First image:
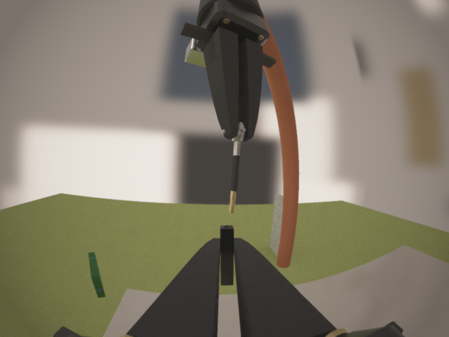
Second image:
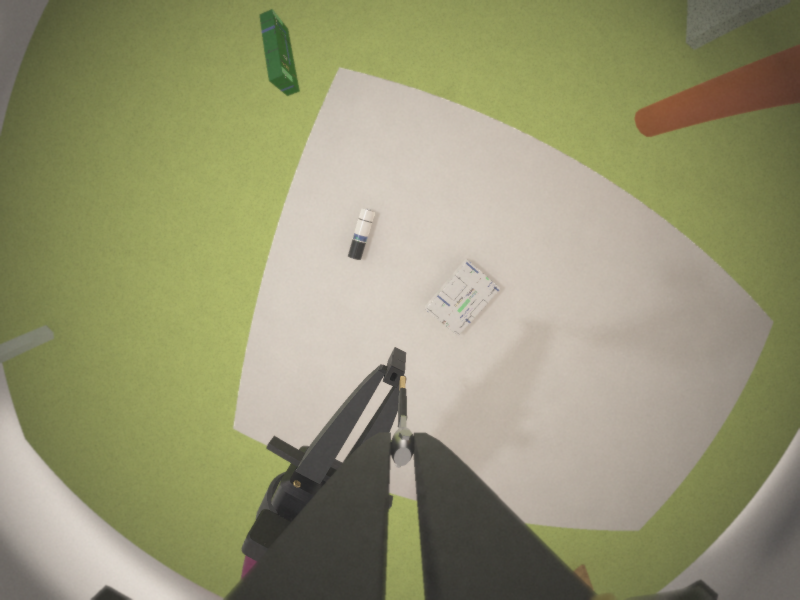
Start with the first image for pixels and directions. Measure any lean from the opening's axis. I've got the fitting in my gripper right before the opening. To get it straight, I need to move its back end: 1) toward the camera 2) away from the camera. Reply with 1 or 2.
2
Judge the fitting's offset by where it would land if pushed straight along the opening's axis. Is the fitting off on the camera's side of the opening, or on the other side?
the other side
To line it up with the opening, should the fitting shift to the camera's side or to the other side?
the camera's side
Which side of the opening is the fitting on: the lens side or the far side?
the far side
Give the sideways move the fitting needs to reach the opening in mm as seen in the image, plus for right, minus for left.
-3.2 mm
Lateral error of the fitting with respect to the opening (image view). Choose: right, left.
Right
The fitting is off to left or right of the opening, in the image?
Right
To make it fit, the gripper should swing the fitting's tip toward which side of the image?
Right
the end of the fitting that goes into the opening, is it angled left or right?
left
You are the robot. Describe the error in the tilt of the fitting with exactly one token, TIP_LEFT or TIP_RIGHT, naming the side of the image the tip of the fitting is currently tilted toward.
TIP_LEFT
